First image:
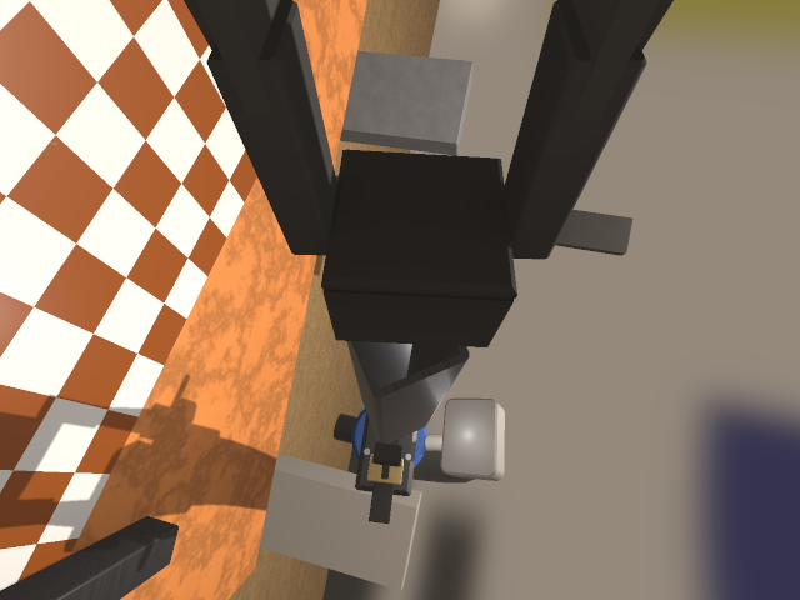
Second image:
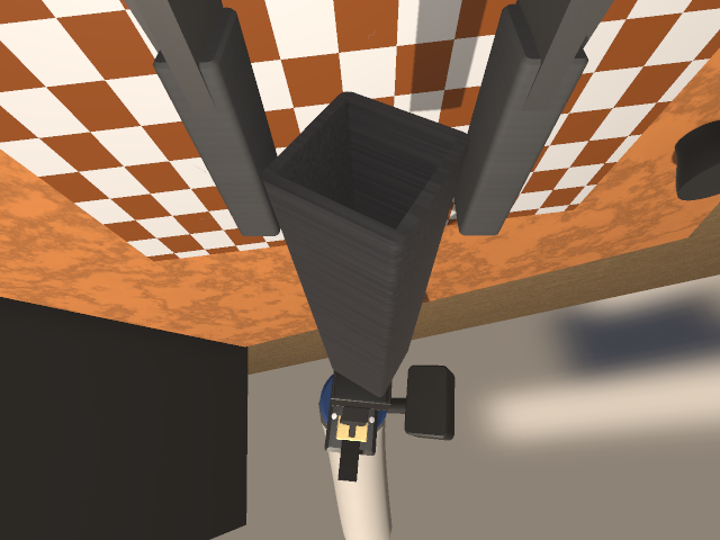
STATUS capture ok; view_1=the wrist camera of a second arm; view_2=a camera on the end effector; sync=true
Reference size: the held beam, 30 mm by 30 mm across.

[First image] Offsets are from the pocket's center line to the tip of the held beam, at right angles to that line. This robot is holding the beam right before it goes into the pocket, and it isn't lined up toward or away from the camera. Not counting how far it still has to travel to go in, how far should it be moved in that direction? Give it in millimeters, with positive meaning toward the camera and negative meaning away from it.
-2 mm

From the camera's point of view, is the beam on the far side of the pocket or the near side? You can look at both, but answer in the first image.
The near side

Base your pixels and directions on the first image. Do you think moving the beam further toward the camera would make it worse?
Yes

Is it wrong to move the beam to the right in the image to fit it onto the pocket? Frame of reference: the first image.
No

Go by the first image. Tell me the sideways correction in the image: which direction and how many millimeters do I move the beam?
Right, 1 mm

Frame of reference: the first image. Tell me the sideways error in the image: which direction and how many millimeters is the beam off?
Left, 1 mm

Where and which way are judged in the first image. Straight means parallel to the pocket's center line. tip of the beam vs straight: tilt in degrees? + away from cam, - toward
-4°

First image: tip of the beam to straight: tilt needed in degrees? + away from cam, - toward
+4°
